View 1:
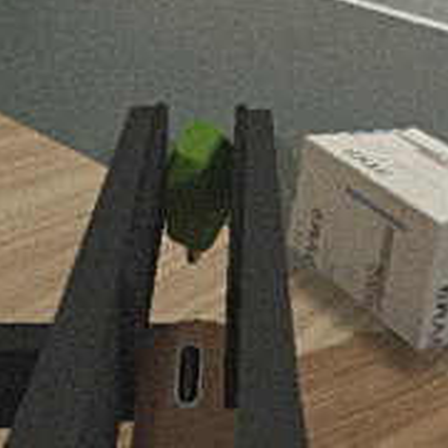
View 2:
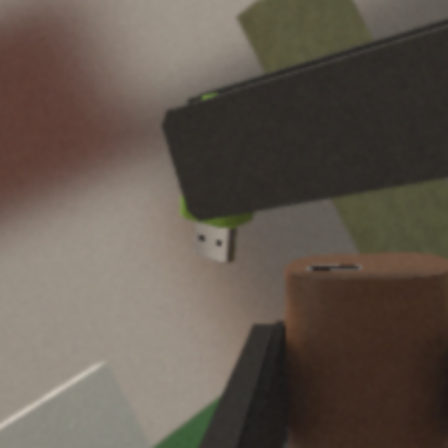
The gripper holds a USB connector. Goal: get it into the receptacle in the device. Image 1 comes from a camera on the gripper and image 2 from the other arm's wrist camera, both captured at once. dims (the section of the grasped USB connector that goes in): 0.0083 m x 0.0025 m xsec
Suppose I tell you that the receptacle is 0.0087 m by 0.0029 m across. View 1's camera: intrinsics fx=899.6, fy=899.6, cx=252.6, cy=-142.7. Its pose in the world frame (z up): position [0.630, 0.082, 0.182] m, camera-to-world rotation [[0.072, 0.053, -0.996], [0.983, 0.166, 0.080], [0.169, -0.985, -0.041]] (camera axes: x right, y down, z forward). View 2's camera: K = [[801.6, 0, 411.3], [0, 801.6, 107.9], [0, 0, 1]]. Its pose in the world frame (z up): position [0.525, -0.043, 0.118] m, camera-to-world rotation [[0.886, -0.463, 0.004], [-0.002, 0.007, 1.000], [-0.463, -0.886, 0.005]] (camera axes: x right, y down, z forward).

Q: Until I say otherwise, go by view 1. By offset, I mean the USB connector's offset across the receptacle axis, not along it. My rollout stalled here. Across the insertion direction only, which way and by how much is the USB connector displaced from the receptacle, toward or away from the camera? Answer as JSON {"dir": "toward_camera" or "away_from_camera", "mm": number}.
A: {"dir": "away_from_camera", "mm": 21}

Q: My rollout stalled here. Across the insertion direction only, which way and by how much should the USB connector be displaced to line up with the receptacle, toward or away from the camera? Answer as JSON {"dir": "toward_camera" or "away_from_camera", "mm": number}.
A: {"dir": "toward_camera", "mm": 21}

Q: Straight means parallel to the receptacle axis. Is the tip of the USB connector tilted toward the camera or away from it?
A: away

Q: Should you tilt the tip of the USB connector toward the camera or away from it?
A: toward

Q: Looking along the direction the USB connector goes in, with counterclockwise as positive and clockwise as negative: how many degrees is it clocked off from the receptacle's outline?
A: -24°

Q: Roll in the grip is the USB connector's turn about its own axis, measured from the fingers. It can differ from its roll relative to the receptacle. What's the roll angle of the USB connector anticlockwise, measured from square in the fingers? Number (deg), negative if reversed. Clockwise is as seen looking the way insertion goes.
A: -24
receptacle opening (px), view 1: (188, 373)
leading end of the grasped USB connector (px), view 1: (200, 242)
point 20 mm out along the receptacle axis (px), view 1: (201, 288)
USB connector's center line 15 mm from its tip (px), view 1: (199, 189)
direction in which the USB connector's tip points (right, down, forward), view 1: [-0.02, 0.80, 0.60]
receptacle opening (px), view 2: (333, 268)
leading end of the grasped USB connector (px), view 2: (213, 257)
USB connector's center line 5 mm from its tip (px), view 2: (215, 229)
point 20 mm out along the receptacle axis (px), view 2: (331, 152)
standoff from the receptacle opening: 2 mm
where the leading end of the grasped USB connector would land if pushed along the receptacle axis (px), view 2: (213, 269)
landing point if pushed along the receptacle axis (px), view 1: (199, 250)

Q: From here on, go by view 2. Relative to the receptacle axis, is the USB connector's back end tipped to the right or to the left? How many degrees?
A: 6° right

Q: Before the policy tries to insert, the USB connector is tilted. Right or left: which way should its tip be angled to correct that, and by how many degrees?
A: Right, 6 degrees
